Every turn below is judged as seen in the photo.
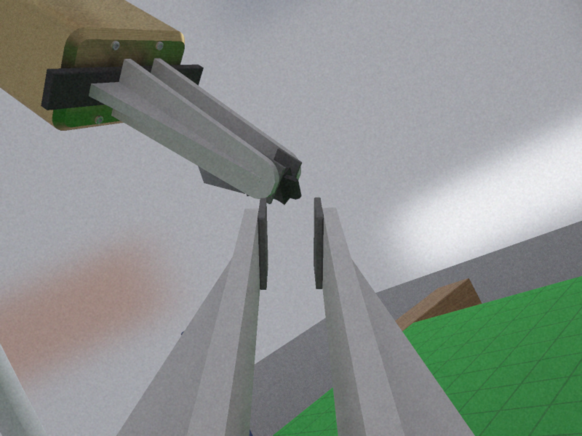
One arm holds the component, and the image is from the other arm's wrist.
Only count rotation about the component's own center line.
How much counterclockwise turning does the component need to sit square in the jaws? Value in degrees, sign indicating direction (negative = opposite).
-27.2
